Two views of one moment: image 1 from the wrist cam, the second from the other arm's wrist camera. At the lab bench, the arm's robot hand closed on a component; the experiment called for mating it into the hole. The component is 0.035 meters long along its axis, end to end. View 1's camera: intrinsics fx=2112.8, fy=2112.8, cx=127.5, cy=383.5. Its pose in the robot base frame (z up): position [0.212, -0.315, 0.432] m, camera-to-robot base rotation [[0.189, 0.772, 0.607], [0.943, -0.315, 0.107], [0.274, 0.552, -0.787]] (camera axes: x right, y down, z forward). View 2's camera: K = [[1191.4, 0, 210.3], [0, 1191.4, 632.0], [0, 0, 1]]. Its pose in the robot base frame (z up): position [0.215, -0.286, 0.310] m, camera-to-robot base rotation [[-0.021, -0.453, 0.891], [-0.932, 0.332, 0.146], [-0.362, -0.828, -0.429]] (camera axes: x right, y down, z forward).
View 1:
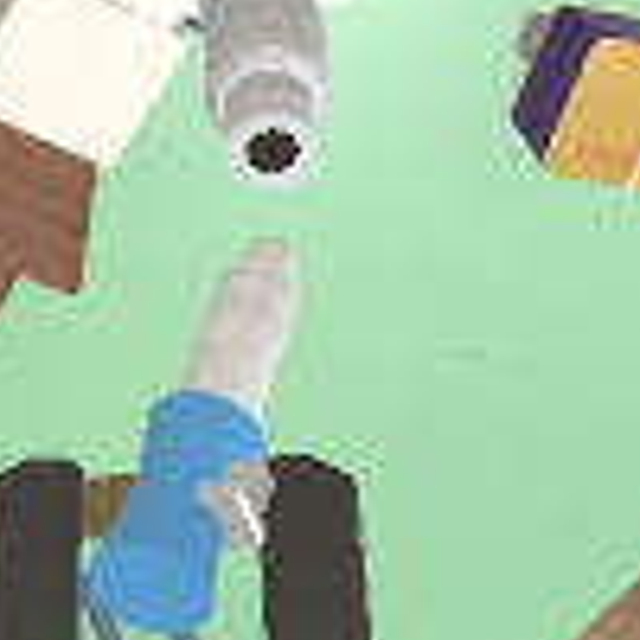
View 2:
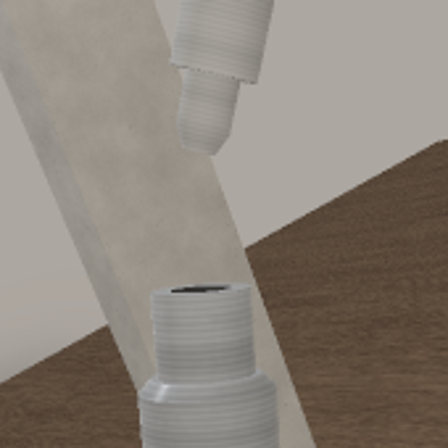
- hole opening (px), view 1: (272, 151)
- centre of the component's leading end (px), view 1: (275, 247)
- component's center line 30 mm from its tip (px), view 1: (171, 529)
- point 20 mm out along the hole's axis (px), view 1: (284, 321)
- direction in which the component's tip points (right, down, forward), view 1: [0.28, -0.67, 0.69]
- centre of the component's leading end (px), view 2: (198, 152)
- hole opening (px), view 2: (200, 289)
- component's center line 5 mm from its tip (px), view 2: (213, 75)
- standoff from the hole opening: 9.0 mm
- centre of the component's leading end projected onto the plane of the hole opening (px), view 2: (207, 285)
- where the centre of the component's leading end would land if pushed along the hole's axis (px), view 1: (270, 174)
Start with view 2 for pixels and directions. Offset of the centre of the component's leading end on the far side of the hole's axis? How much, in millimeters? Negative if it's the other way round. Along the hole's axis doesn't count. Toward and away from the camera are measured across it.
2.3
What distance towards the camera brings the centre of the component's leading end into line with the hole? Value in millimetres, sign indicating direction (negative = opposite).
2.3
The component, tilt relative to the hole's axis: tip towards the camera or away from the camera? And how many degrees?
away, 2.3°
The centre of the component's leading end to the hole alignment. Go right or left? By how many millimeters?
left, 0.5 mm
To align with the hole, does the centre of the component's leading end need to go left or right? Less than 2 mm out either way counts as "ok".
ok
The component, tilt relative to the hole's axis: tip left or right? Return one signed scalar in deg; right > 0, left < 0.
-15.6
